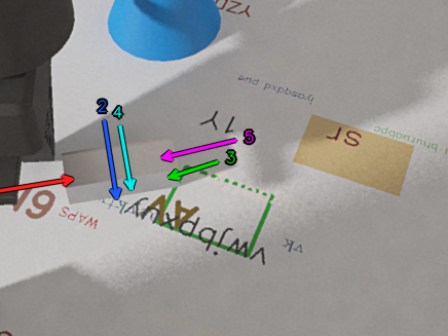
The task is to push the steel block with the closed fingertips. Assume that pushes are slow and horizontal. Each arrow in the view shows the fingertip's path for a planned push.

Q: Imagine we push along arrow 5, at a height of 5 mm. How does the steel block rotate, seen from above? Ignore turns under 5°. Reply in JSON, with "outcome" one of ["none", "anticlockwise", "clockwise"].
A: {"outcome": "none"}
